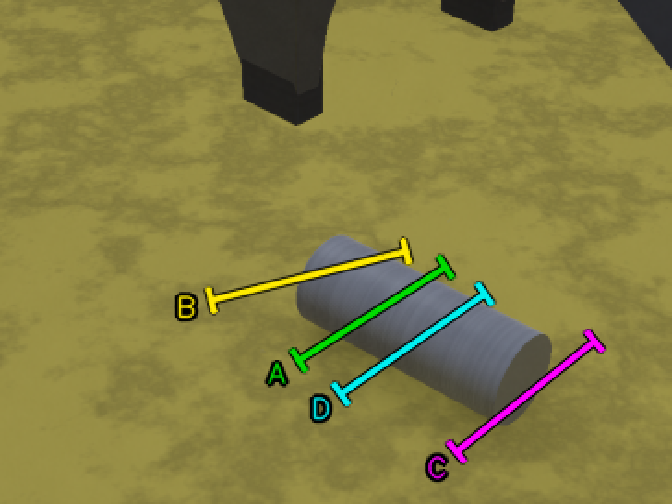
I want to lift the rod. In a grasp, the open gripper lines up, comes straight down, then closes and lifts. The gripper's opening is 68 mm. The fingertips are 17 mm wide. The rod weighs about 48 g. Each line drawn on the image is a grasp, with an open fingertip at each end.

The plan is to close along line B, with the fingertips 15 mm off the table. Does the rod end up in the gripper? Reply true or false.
false
